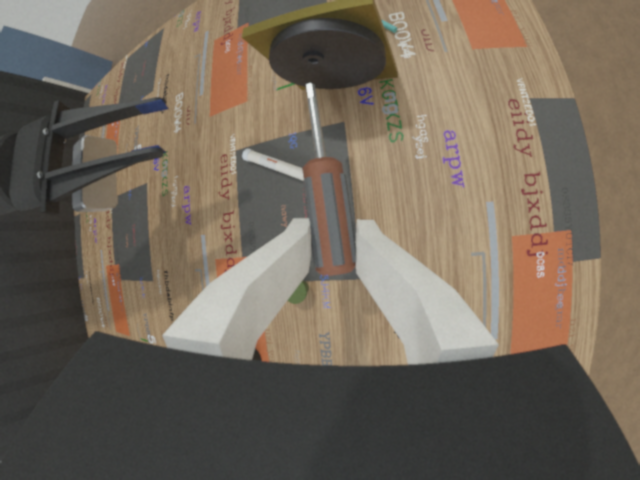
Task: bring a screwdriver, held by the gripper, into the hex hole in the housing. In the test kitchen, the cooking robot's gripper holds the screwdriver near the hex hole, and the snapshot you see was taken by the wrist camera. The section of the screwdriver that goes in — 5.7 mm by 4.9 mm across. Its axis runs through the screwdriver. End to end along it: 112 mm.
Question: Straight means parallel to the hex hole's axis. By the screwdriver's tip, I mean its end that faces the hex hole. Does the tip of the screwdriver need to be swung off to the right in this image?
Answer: Yes.
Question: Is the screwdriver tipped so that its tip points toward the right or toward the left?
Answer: Its tip points toward the left.
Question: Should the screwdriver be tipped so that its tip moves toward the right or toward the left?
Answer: Its tip should move toward the right.
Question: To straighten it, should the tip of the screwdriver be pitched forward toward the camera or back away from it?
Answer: The tip should be pitched forward toward the camera.
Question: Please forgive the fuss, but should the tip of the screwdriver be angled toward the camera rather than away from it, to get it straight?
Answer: Yes
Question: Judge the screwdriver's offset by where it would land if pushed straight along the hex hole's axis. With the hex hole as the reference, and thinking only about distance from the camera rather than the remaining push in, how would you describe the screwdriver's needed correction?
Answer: Further from the camera
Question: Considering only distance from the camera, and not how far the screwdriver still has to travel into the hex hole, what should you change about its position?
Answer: Move it farther from the camera
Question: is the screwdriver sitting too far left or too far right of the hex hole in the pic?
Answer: too far left
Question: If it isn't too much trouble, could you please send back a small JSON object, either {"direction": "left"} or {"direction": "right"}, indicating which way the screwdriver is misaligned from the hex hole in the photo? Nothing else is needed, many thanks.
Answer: {"direction": "left"}
